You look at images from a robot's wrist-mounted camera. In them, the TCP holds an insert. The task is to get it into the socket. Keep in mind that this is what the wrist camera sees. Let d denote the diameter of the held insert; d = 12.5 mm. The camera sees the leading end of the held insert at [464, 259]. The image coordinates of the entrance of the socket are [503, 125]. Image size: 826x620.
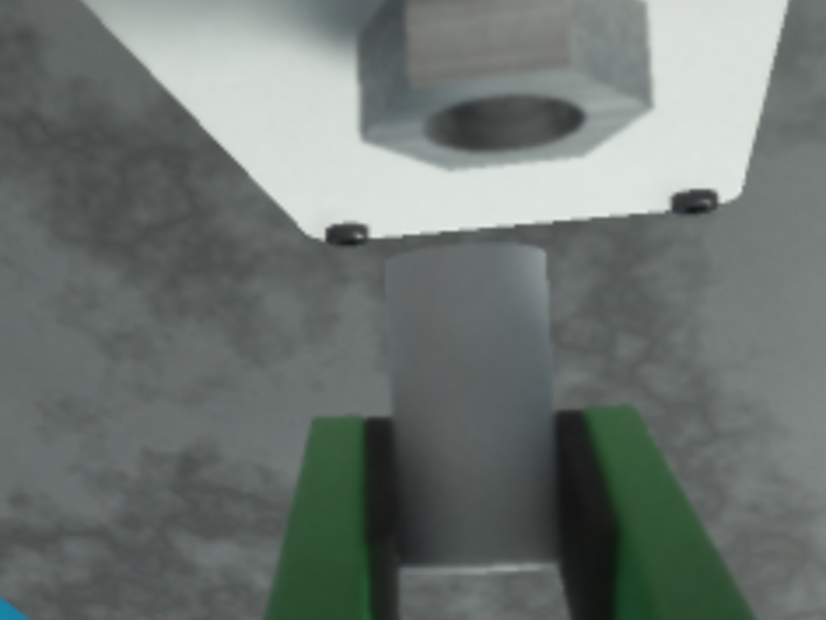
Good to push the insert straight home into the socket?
No. Tilt the insert's tail end 4° nearer to the camera, pivoting on its leading end. Shift the insert 3.6 mm to the right and 3.7 mm further from the camera. Then push it straight in.

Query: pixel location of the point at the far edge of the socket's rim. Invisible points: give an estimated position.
[503, 151]

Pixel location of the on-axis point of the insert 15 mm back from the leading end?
[474, 450]

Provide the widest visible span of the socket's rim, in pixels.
164 px

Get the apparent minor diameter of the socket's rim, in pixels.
56 px

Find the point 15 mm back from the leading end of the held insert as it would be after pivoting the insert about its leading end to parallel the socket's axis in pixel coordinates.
[472, 449]

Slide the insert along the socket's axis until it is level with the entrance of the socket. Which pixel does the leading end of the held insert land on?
[458, 112]
